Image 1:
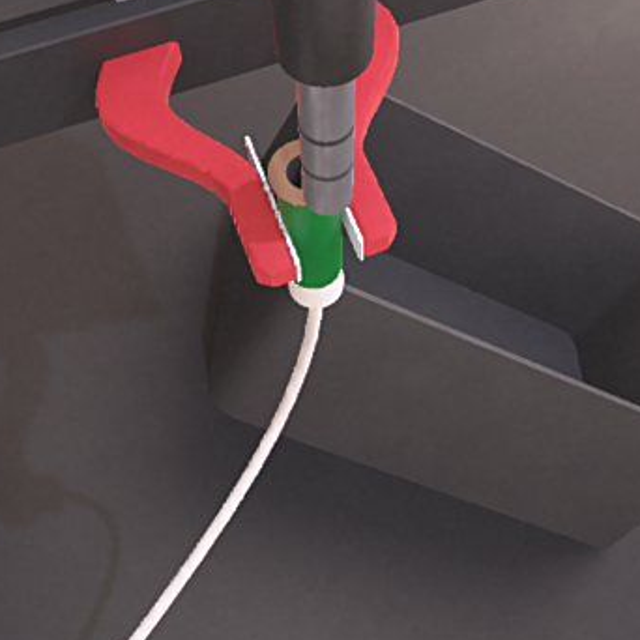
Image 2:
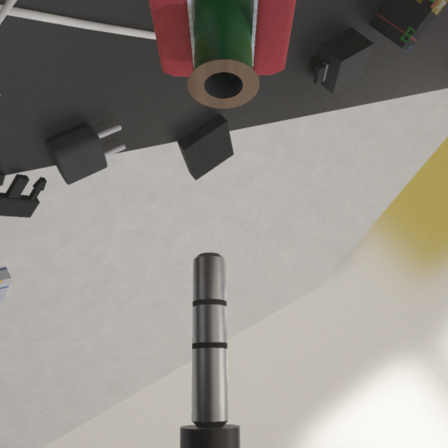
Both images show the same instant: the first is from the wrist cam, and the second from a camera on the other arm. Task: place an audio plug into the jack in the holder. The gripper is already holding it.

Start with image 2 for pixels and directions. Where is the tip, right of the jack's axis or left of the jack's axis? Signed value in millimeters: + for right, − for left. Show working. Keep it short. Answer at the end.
Tip at (209, 255), jack at (223, 85)
Gap along the axis ≈ 24.4 mm
Pushed straight in, it lands at (209, 148)
Its miss has a component of 13.9 px left
Scale that way ≈ 5.12 px/mm
Offset = 13.9 / 5.12 = 2.7 mm
Answer: -2.7
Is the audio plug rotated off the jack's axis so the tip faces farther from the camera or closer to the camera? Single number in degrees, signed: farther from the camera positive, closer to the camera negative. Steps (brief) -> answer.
If it were straight, the audio plug would be seen about 72° from end-on
It's seen about 73° from end-on
Its tail end leans 73 - 72 = 1° farther from the camera, so its tip points closer to the camera
Answer: -1
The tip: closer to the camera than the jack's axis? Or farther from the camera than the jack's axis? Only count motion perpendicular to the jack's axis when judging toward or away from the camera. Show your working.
Image 2: tip at (209, 255), jack at (223, 85)
Image 1: tip at (328, 197), jack at (307, 171)
Let g be the gap along the axis, d the offset away from image 2's camera, and s the offset to the right in image 2
s ≈ -2.7 mm
In image 2 it looks 31.5 mm out along the axis: 0.76 g + 0.65 d + 0.01 s = 31.5
In image 1 it looks -3.5 mm out along the axis: 0.55 g - 0.81 d + 0.21 s = -3.5
Solving: g = 24.3 mm, d = 20.1 mm
Answer: Farther
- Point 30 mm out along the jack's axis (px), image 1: (297, 46)
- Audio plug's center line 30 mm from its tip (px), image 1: (324, 46)
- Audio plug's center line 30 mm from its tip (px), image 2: (210, 426)
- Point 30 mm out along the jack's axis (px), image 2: (225, 250)
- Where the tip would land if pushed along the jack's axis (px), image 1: (332, 284)
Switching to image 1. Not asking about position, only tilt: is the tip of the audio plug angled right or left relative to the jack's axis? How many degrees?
Left, 1°
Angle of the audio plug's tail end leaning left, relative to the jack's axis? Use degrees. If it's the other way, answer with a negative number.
-1
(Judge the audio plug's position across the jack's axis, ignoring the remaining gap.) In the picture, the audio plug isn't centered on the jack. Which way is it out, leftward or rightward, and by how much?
Rightward, 2.7 mm
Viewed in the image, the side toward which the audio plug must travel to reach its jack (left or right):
Left
